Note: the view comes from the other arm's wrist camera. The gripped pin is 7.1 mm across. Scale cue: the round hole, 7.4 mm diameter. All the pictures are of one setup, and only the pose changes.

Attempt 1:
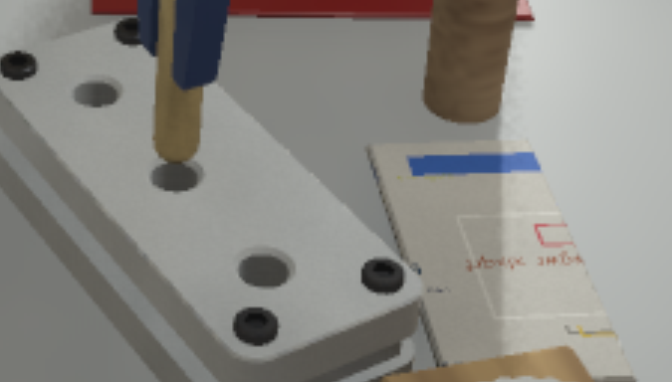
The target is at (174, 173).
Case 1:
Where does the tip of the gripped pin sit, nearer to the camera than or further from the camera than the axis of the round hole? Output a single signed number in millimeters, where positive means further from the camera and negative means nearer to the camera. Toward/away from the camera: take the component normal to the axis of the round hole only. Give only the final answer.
0.0
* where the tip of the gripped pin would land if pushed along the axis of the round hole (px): (174, 173)
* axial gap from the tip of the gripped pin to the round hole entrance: 2.7 mm

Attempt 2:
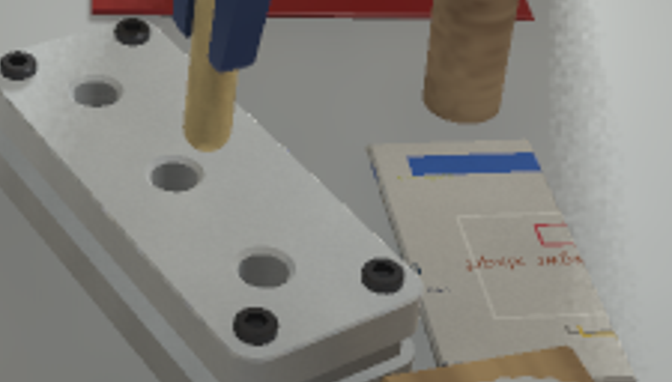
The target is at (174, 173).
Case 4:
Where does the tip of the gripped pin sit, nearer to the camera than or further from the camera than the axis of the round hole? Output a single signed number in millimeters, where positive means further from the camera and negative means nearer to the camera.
-8.9
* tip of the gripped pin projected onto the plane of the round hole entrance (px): (201, 211)
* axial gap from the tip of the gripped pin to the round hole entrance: 11.8 mm

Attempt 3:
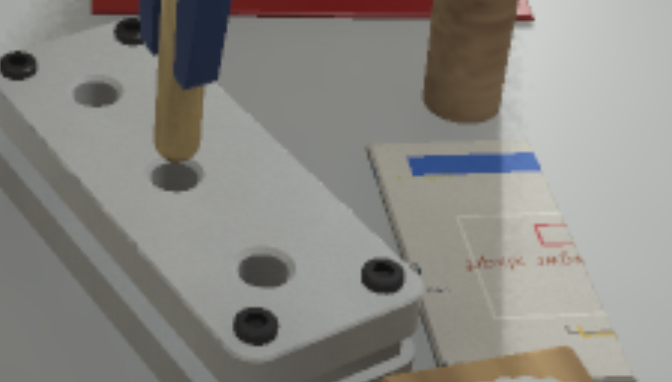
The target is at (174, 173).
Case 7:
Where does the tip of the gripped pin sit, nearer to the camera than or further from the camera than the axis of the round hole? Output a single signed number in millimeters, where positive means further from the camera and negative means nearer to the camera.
0.1
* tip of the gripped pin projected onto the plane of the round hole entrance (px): (175, 172)
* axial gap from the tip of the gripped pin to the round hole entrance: 2.9 mm

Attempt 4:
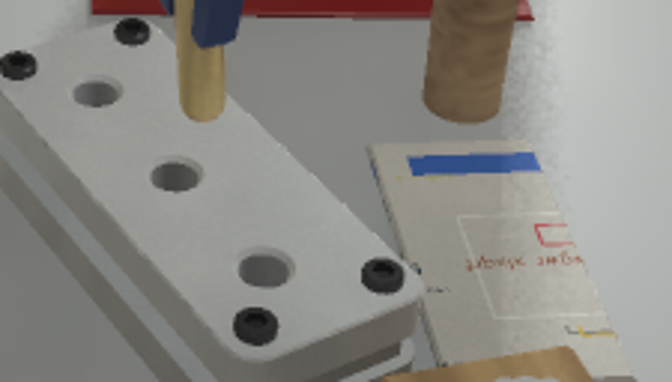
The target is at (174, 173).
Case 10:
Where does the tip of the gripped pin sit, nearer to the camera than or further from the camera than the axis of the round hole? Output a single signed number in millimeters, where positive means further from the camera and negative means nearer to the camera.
3.1
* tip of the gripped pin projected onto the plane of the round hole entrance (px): (200, 162)
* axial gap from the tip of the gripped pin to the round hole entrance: 8.4 mm

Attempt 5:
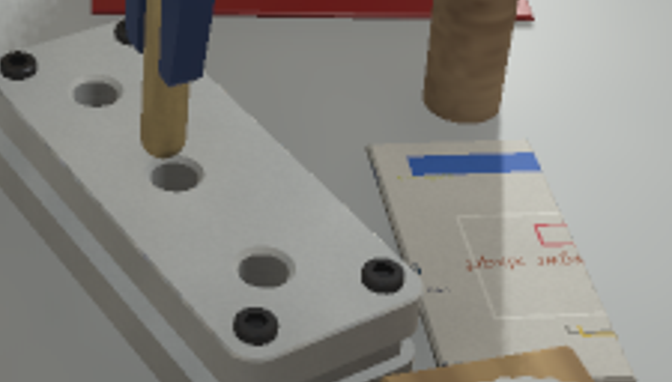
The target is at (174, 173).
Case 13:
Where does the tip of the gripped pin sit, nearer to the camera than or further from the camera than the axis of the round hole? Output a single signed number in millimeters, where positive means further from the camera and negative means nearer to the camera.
3.6
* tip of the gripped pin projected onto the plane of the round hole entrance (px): (162, 157)
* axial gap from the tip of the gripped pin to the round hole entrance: 0.8 mm

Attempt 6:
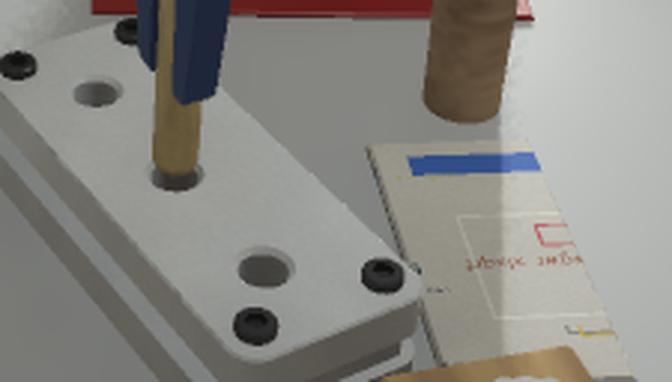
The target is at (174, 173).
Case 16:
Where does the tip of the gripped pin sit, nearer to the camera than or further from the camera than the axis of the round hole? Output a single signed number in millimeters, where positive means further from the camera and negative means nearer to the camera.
0.0
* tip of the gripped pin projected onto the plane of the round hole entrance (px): (174, 173)
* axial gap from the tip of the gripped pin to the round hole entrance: 0.2 mm

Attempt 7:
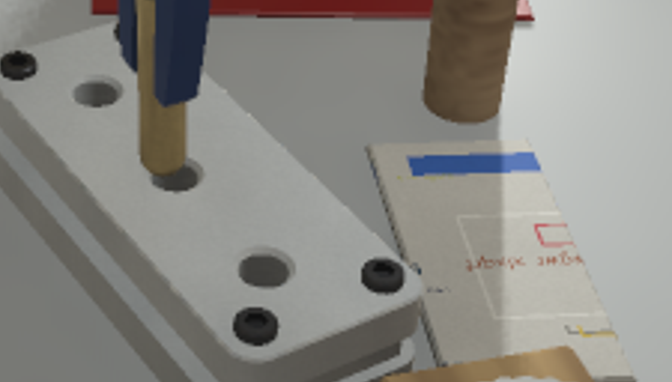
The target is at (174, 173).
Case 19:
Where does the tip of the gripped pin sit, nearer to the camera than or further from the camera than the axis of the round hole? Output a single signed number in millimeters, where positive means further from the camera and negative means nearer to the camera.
0.1
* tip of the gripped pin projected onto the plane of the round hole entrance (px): (163, 172)
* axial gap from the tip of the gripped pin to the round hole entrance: 0.2 mm

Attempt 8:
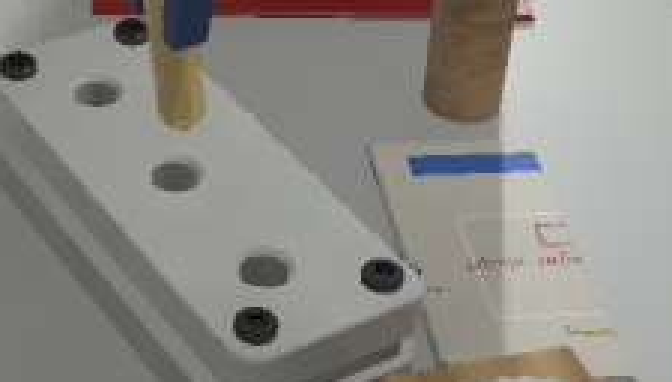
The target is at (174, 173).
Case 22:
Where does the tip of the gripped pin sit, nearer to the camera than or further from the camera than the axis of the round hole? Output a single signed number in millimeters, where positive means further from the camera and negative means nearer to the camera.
-1.7
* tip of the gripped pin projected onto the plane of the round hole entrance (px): (180, 180)
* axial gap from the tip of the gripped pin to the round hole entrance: 10.0 mm
